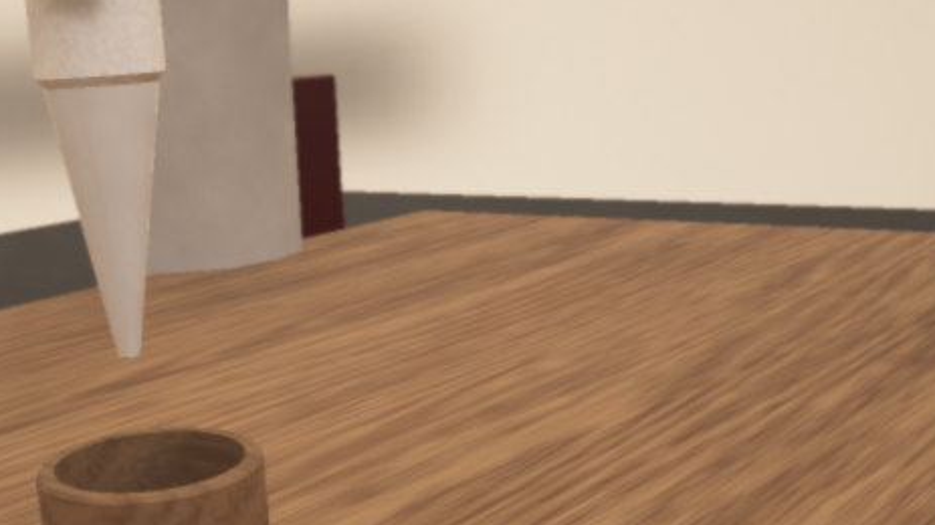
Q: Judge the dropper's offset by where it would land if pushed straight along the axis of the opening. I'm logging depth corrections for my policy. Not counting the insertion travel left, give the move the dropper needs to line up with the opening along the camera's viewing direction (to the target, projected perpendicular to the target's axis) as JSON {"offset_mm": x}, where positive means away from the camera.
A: {"offset_mm": -25.7}

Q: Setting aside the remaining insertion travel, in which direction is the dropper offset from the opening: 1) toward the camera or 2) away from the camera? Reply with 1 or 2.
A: 2

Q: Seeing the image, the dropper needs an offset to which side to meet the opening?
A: The right

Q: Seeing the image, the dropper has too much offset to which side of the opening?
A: The left
